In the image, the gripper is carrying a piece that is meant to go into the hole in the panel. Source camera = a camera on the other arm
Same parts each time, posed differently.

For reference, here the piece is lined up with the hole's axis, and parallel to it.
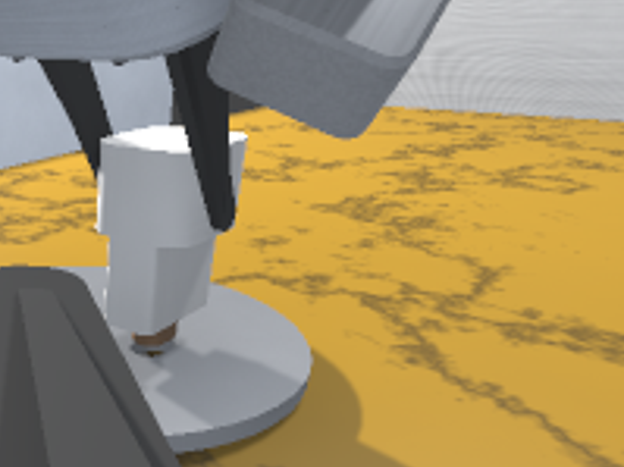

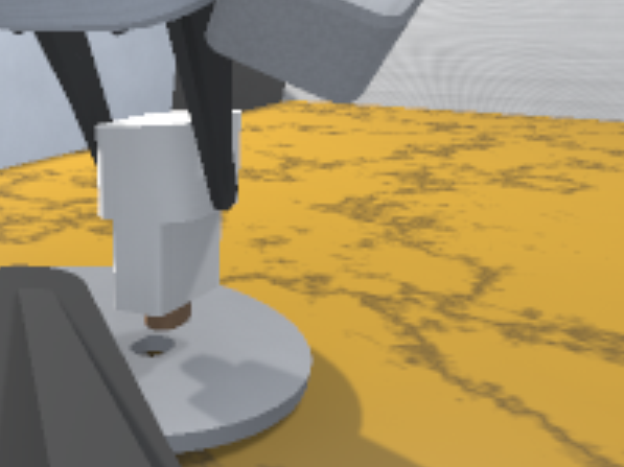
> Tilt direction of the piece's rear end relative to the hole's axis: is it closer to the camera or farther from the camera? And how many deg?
Farther, 3°
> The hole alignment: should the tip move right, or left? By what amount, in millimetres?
Left, 4.4 mm
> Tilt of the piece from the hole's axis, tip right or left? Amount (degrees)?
Right, 5°
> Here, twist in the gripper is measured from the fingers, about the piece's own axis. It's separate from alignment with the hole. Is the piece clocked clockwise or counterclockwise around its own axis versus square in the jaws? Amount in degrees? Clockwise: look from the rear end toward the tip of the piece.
0°
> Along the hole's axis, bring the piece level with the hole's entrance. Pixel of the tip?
(165, 345)

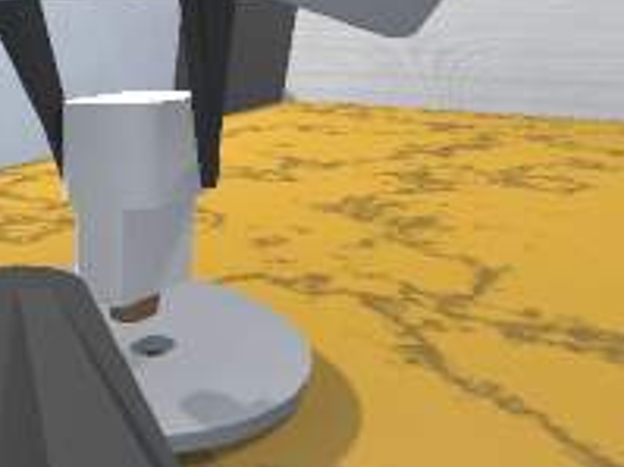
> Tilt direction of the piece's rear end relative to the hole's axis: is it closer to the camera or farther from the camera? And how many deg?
Farther, 2°
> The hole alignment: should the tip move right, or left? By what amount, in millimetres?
Right, 8.0 mm
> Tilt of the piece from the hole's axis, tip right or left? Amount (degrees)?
Right, 3°
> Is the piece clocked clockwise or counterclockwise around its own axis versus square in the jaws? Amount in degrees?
Clockwise, 20°
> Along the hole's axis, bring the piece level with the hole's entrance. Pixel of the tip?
(130, 358)

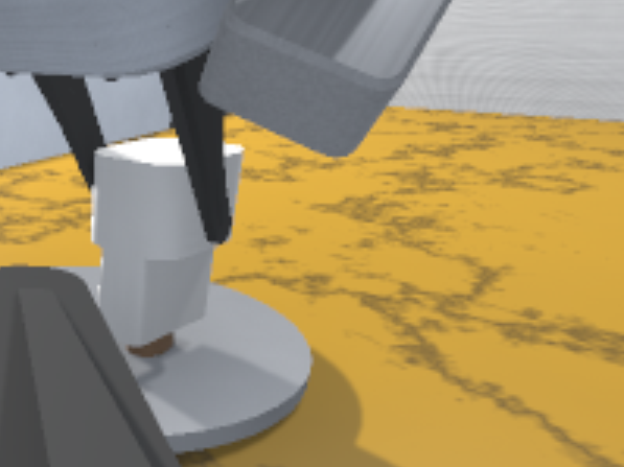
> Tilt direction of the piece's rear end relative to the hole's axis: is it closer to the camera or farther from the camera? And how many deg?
0°
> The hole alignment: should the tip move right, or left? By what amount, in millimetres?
Right, 1.3 mm
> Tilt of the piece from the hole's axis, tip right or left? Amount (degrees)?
0°
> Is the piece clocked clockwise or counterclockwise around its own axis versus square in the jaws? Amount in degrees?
Clockwise, 5°
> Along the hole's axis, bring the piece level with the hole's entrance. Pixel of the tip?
(149, 347)

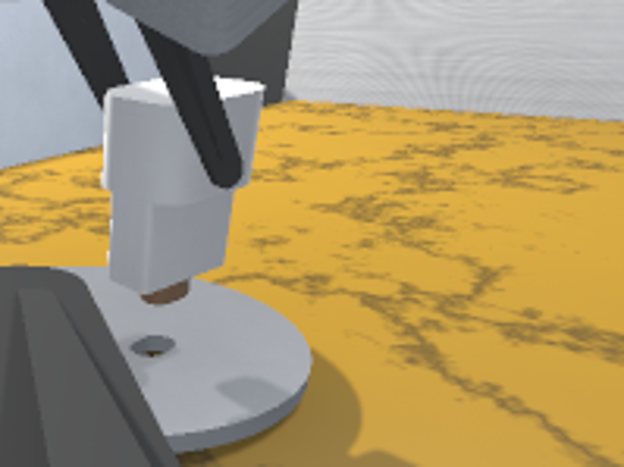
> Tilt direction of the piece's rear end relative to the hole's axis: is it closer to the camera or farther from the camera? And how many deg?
Closer, 4°
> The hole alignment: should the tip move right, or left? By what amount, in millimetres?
Left, 2.1 mm
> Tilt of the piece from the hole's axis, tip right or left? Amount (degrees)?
0°
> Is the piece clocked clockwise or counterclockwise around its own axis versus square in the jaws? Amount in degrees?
Counterclockwise, 10°
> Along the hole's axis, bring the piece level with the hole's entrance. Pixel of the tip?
(159, 341)

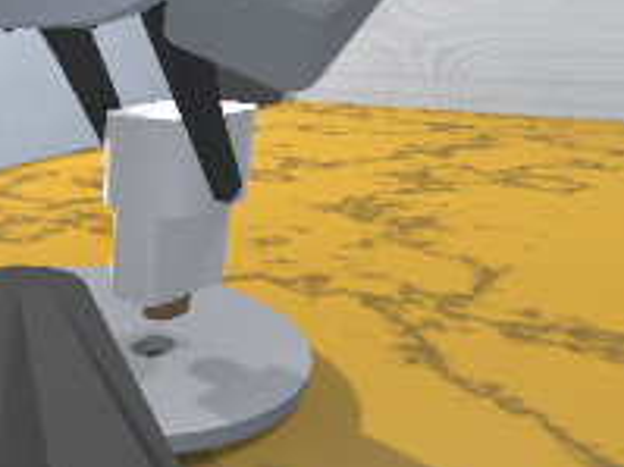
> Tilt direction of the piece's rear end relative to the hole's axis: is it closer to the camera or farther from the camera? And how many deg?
0°
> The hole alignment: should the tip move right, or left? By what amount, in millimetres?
Left, 3.3 mm
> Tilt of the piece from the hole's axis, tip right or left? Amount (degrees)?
Right, 2°
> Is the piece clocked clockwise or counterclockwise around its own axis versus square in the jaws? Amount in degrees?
0°
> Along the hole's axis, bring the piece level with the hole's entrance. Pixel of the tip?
(162, 340)

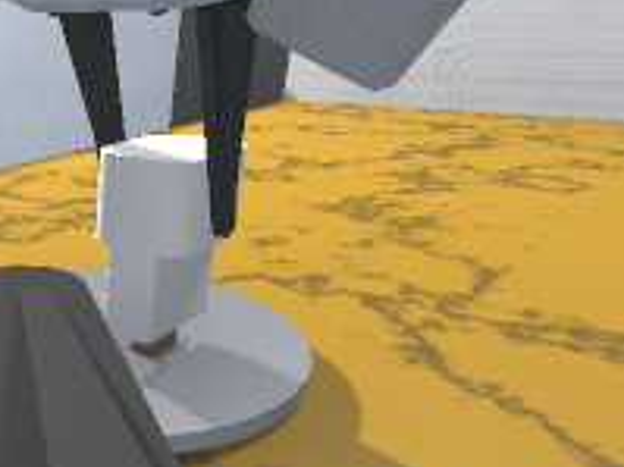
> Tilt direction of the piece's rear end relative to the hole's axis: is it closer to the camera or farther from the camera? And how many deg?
0°
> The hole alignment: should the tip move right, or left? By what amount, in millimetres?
0.0 mm
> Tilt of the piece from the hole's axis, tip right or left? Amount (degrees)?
0°
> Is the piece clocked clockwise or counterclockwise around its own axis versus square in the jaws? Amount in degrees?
0°
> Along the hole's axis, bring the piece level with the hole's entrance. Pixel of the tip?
(153, 345)

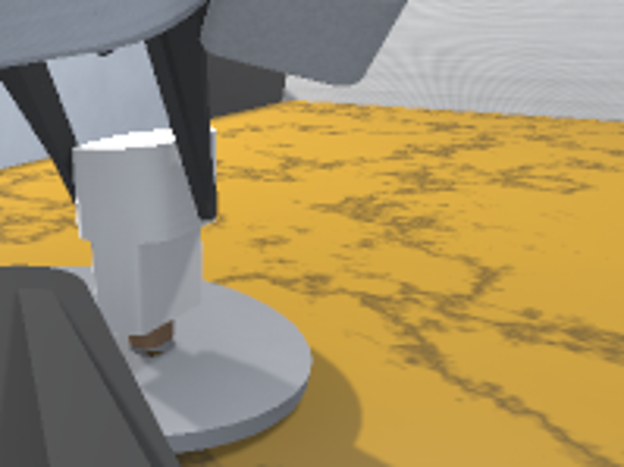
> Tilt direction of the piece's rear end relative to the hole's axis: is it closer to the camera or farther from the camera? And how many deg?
Farther, 4°
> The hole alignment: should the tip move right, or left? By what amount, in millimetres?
Right, 0.7 mm
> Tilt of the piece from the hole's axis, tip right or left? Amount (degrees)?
Right, 7°
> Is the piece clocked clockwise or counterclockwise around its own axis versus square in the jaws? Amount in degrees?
Clockwise, 10°
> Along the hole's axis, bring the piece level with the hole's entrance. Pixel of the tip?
(150, 348)
